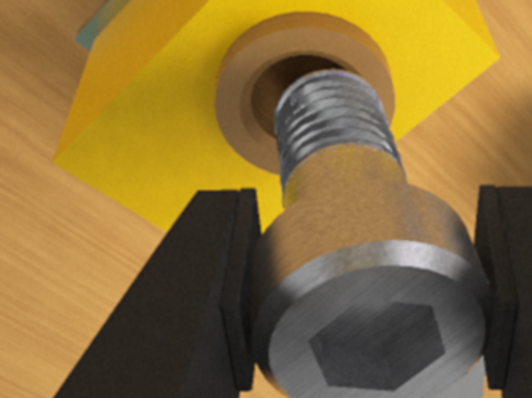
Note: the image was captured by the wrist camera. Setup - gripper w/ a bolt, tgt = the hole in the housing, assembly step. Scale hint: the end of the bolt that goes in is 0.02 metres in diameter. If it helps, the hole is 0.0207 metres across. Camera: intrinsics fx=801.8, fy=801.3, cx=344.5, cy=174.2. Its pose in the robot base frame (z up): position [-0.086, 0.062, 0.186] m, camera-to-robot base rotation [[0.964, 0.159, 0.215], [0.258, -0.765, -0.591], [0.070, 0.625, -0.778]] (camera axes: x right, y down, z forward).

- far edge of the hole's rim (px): [309, 151]

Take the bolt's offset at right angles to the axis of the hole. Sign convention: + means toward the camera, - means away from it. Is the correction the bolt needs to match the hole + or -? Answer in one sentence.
The correction is -.

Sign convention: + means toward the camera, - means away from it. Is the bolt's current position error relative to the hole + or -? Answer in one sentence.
The error is +.
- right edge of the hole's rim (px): [360, 104]

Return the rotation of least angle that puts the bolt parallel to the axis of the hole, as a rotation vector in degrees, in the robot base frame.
[4, -2, 0]
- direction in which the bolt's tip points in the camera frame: [-0.13, -0.58, 0.81]

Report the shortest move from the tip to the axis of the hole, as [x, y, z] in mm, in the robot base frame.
[-3.1, -3.8, 0.0]
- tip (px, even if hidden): [328, 115]

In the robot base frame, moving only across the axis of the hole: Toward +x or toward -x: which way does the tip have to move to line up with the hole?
-x

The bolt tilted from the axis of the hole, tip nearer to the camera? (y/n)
no
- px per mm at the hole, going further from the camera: 4.4
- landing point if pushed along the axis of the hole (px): [326, 94]
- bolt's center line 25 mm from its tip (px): [346, 200]

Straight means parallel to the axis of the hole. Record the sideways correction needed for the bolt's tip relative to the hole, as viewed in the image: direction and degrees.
Right, 3°
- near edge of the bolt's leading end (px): [325, 71]
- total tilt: 5°
